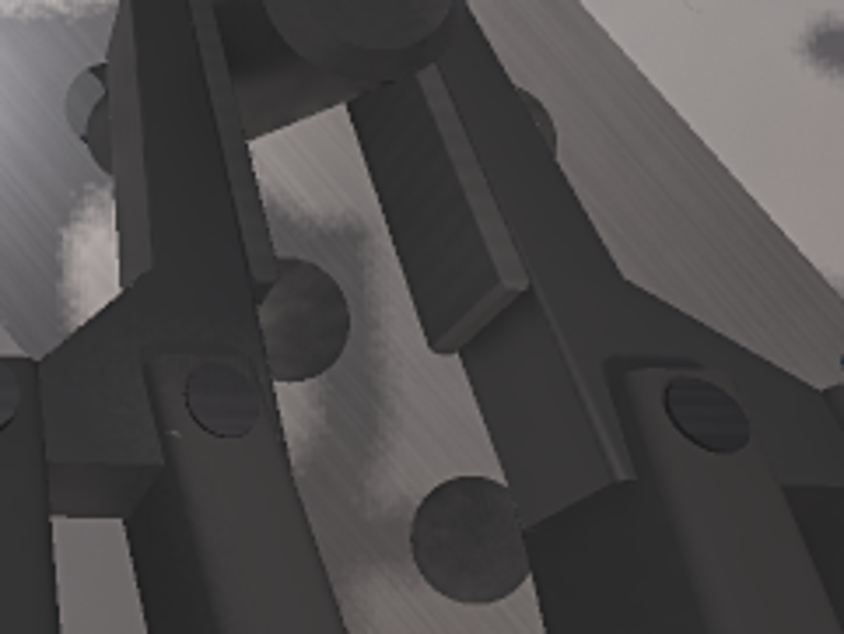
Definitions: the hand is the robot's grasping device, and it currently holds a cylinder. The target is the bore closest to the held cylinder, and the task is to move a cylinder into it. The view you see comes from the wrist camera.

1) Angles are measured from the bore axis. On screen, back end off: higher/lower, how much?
Higher, 11°

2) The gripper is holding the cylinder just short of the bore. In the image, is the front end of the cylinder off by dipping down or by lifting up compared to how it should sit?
down

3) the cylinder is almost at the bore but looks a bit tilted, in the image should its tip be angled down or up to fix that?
its tip should be angled up.

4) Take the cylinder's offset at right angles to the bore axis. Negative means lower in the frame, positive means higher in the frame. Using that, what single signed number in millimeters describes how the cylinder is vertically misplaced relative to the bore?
-4.4 mm

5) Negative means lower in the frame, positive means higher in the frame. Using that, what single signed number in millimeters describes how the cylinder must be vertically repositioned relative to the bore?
+4.4 mm
